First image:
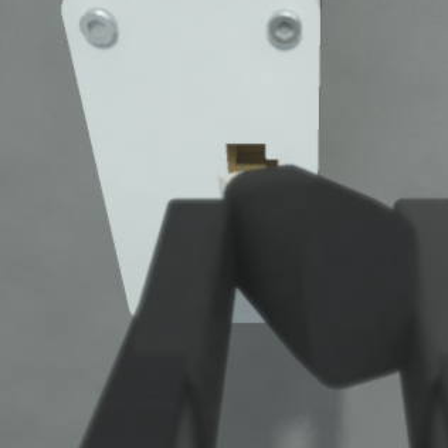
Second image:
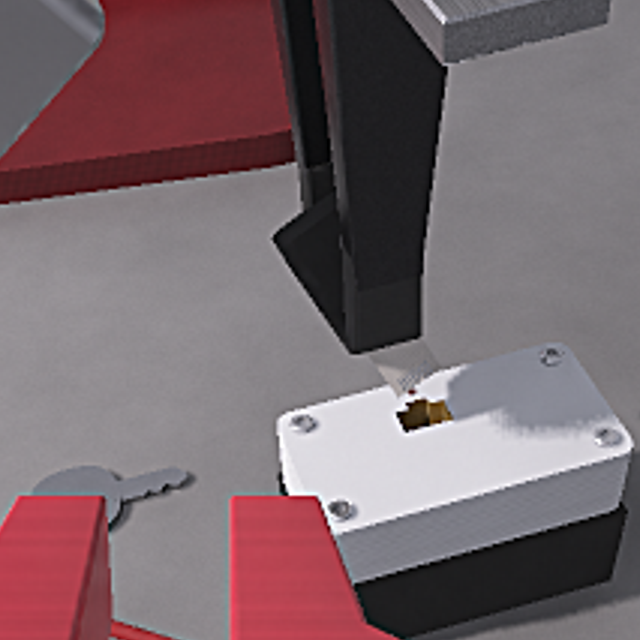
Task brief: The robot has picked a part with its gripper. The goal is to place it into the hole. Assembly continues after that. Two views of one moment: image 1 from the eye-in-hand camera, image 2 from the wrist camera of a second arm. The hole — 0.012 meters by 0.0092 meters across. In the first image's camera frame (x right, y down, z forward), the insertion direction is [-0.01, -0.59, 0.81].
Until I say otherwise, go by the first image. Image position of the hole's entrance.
(247, 171)
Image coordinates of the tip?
(241, 206)
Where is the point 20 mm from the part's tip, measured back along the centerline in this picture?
(282, 238)
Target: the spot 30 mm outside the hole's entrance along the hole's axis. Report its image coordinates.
(230, 294)
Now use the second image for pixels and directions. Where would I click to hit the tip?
(416, 378)
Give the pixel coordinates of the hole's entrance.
(424, 416)
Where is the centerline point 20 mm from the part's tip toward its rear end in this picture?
(370, 309)
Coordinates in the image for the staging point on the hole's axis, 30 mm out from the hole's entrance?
(426, 317)
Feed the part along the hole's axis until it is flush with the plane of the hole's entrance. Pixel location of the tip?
(415, 417)
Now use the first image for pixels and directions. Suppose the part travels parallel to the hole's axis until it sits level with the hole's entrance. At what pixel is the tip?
(247, 162)
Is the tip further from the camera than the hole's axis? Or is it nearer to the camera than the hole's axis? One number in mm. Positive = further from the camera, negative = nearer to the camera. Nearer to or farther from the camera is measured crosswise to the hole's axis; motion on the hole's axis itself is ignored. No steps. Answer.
-2
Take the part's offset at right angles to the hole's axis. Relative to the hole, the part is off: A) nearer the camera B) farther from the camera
A
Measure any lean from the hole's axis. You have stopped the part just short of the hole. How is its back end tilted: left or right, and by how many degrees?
Right, 18°
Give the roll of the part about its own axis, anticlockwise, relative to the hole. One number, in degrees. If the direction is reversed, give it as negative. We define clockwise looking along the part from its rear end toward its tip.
1
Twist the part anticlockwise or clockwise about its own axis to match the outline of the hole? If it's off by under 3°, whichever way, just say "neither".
neither
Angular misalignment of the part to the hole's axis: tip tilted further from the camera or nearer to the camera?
Further
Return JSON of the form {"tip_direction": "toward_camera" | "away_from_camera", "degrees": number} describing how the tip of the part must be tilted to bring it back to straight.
{"tip_direction": "toward_camera", "degrees": 29}
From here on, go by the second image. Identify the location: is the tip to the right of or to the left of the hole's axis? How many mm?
2 mm left
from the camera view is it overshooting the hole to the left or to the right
to the left
